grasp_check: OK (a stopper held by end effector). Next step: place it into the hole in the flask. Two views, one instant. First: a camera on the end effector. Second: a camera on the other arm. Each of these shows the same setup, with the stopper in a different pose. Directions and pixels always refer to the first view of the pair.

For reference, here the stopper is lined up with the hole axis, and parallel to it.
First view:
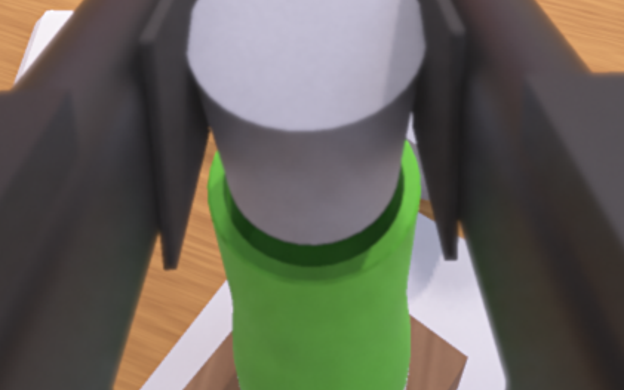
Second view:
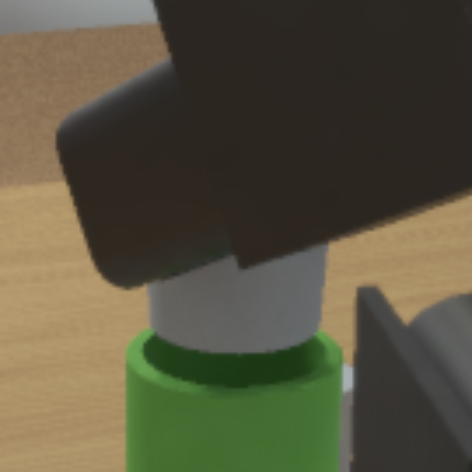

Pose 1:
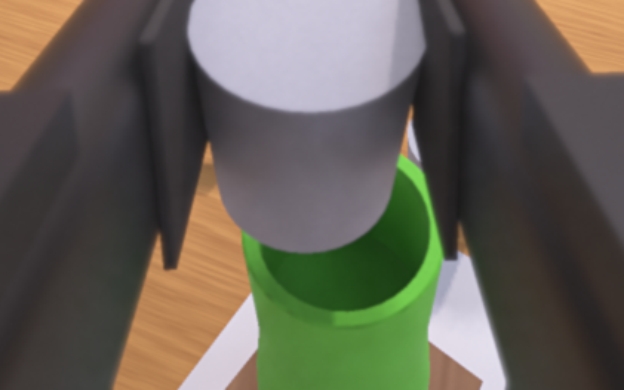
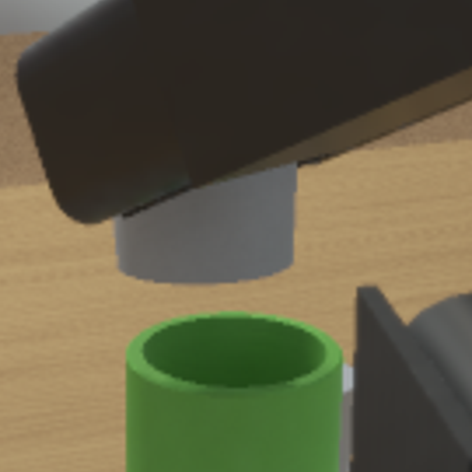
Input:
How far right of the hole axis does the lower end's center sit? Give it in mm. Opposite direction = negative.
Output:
-5
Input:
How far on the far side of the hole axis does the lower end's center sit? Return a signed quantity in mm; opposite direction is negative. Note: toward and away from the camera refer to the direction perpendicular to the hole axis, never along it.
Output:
1
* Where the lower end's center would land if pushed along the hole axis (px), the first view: [308, 221]

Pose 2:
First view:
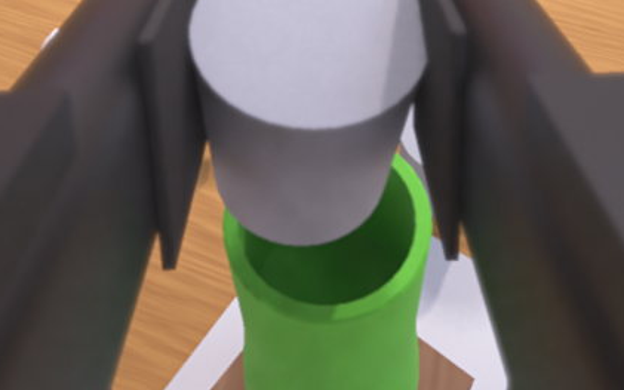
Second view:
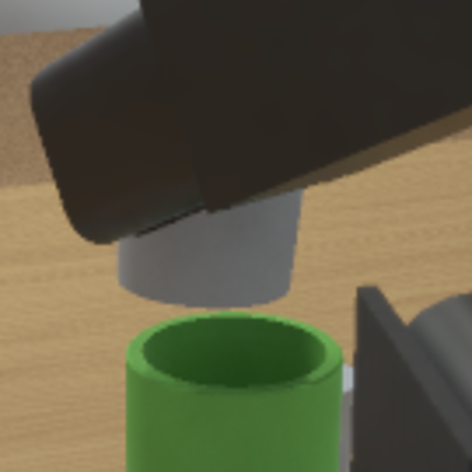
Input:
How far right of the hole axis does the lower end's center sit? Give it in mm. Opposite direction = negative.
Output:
-3
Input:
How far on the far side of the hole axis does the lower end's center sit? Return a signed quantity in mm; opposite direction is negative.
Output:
3
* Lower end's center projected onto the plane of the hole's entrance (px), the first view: [303, 200]

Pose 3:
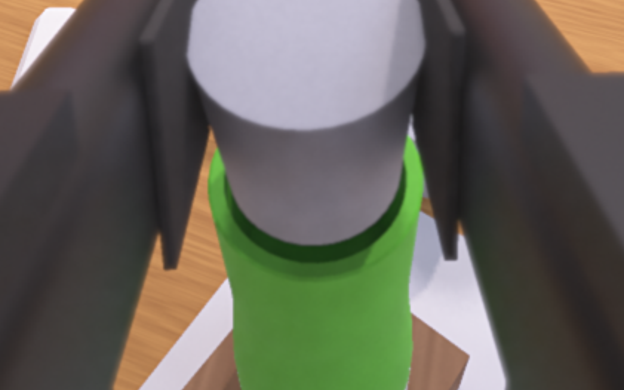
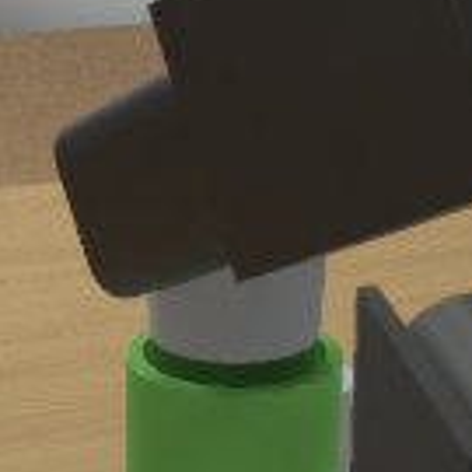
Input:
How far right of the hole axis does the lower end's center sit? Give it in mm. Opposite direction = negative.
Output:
0
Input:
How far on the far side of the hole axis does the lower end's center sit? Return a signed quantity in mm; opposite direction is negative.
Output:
0
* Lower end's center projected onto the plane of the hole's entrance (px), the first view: [315, 175]

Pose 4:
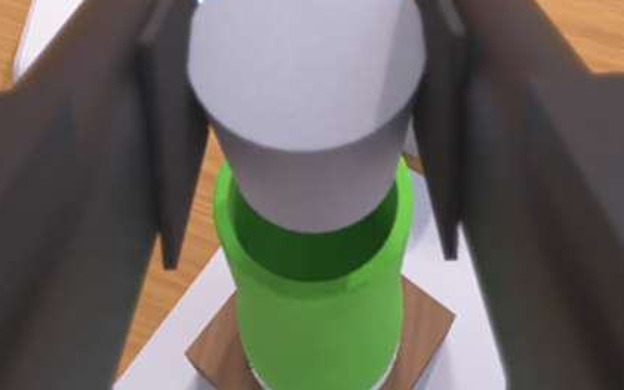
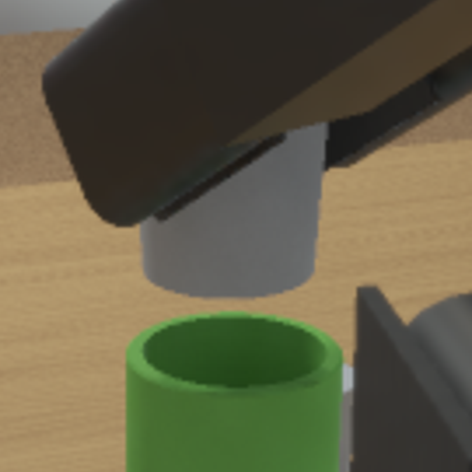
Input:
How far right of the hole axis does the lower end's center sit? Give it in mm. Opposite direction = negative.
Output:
1
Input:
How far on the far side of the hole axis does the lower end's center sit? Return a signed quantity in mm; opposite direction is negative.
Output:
2
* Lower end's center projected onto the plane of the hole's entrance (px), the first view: [316, 181]
